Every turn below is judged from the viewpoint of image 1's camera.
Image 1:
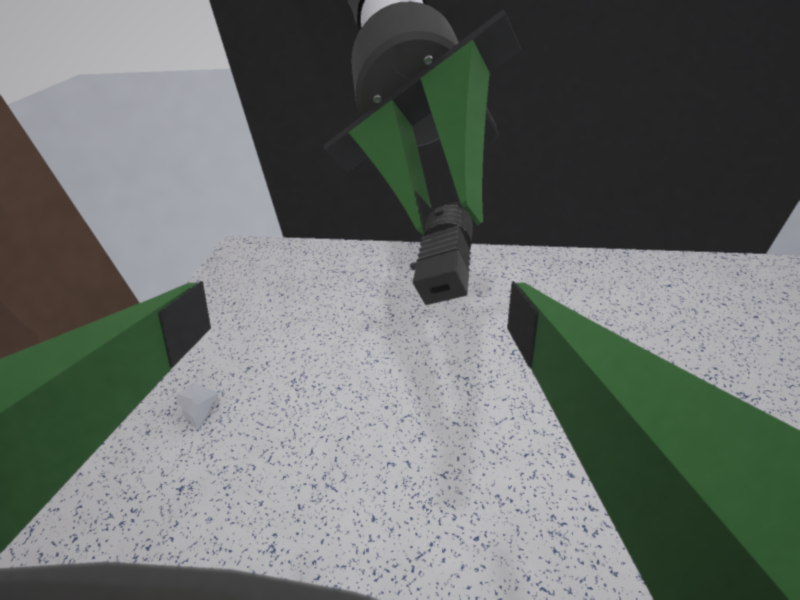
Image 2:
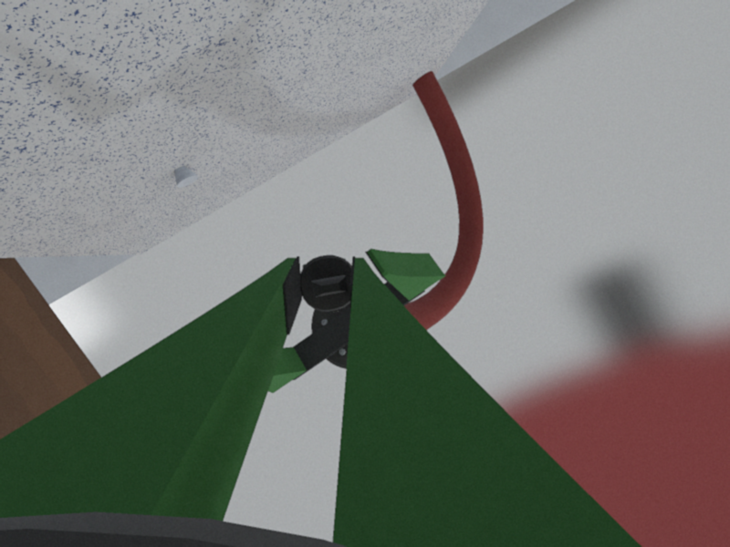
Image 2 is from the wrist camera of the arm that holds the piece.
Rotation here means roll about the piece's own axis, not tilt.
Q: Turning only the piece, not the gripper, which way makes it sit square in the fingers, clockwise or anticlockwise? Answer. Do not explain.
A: anticlockwise
